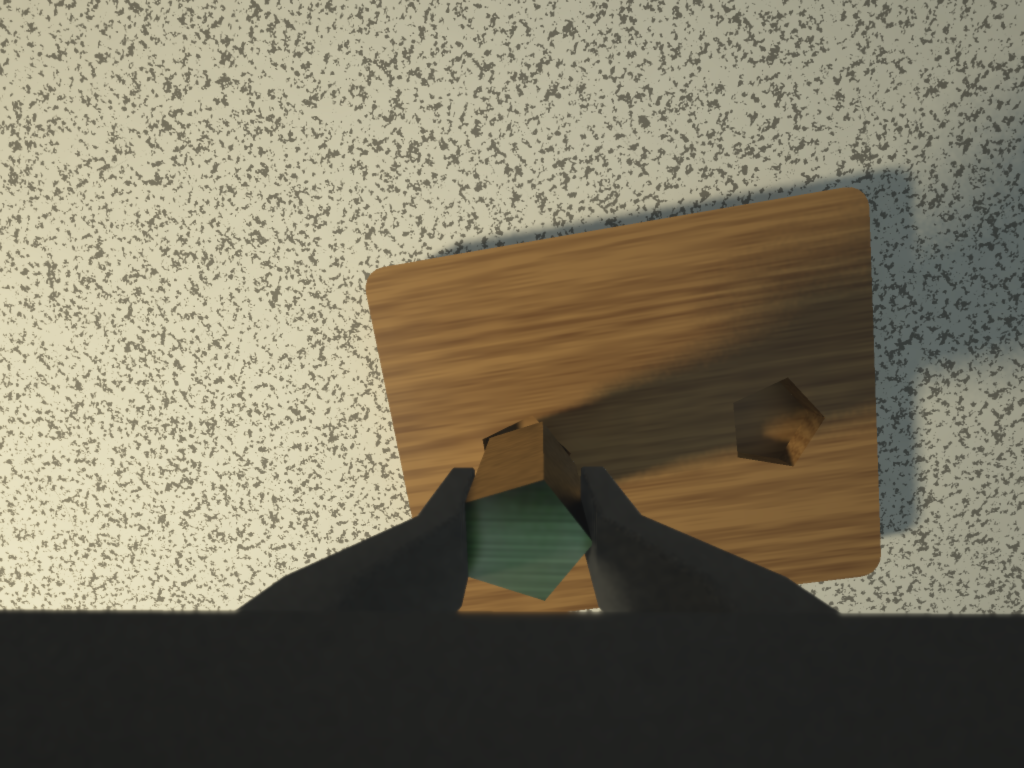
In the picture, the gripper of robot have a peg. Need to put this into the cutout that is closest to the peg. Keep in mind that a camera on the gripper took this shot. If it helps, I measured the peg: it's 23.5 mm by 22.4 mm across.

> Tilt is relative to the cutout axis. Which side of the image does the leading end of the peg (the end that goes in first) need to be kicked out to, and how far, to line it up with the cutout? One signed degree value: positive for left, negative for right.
2°
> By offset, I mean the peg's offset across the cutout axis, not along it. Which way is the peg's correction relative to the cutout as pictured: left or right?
Left
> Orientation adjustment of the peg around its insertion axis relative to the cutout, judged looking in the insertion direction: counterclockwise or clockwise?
counterclockwise
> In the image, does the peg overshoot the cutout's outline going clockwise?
Yes.
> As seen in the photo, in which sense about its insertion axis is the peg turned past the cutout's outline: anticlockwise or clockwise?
clockwise
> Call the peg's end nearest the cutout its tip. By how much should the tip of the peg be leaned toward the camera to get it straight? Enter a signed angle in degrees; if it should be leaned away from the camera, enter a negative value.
-3°
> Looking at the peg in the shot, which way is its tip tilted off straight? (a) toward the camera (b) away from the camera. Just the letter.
a
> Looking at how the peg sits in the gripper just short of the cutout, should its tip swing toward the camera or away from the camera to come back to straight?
Its tip should swing 3° away from the camera.
